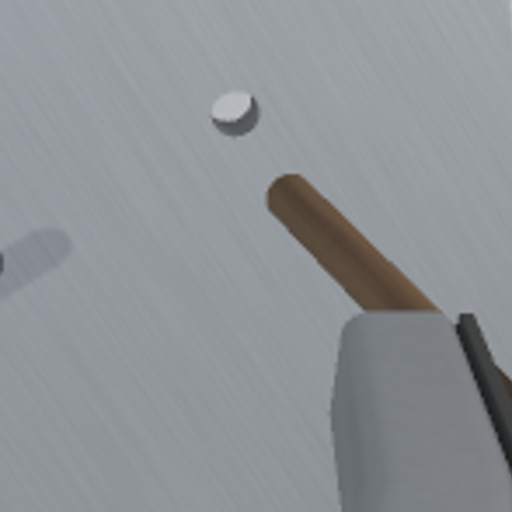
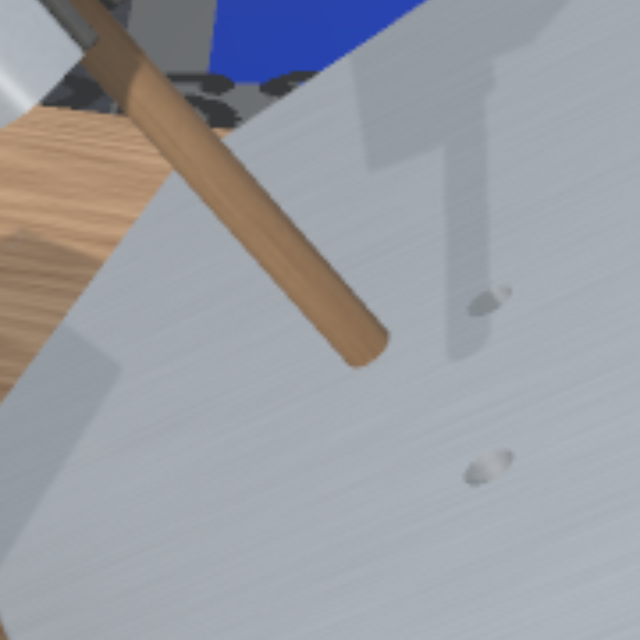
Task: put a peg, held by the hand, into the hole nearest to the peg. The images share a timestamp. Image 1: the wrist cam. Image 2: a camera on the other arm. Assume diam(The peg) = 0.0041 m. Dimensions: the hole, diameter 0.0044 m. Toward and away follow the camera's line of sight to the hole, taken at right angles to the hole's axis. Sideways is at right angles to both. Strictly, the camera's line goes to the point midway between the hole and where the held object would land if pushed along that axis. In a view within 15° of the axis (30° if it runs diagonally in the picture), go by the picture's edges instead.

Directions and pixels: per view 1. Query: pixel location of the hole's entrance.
(235, 114)
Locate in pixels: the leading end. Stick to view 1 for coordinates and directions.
(288, 196)
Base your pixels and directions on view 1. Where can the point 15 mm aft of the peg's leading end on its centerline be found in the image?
(359, 268)
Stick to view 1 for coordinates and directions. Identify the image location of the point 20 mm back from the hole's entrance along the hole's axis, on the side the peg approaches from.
(277, 197)
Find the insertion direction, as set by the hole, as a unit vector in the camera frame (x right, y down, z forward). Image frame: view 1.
[0.00, -0.30, 0.96]
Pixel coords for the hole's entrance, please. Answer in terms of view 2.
(488, 467)
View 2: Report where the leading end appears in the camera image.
(368, 347)
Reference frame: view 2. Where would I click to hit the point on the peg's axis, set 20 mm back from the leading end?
(217, 176)
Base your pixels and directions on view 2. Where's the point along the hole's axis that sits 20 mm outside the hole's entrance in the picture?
(367, 272)
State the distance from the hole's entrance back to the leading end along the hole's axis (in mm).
14.3 mm
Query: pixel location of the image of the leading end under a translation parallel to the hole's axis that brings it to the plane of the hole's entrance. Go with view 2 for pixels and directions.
(454, 485)
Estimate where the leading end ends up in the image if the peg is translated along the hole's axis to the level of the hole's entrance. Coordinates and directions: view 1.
(257, 136)
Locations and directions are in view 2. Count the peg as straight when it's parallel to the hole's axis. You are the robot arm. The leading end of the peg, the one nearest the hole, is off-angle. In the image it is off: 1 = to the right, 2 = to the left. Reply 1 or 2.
1
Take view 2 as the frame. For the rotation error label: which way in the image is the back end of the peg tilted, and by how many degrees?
Left, 8°
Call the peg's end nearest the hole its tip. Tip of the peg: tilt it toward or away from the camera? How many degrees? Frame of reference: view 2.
Toward, 7°
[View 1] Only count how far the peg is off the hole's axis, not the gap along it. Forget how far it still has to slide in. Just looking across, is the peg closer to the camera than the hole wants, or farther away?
farther away
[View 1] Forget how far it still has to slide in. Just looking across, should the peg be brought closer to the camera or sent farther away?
closer
